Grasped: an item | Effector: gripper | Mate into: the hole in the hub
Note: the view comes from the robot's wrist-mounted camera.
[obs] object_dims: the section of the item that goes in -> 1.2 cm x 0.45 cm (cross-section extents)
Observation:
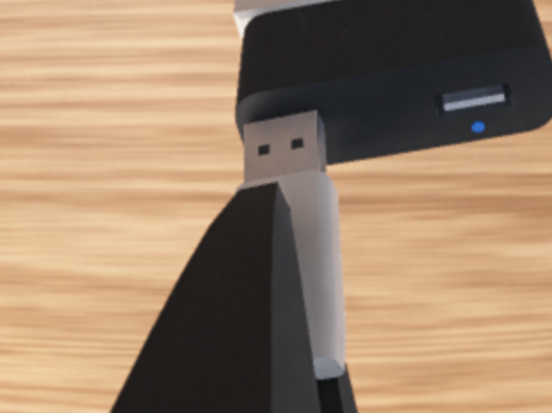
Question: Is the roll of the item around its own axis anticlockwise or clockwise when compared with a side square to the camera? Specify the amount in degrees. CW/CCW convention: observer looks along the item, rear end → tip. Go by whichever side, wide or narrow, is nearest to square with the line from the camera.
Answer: Anticlockwise, 16°
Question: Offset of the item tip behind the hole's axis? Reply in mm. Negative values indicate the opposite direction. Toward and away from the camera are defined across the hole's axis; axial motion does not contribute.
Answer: 0.8
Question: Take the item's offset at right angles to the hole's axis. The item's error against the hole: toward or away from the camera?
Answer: Away
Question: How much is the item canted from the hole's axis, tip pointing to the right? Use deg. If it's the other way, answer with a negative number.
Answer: -1
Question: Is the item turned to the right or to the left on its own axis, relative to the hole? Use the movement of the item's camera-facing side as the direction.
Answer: Left
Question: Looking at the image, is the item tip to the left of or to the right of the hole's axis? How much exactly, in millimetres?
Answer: Left, 30.1 mm
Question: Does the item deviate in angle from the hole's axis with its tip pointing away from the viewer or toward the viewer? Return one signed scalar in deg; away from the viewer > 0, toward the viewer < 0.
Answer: -16
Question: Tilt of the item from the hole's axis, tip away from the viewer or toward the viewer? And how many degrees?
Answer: Toward, 16°
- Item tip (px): (284, 124)
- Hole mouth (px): (474, 101)
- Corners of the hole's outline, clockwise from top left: (434, 96), (511, 82), (513, 105), (438, 119)
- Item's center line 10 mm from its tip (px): (285, 178)
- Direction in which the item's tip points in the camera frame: [-0.03, -0.78, 0.62]
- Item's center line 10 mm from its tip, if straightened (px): (282, 166)
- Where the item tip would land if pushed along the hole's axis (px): (284, 120)
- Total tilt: 16°
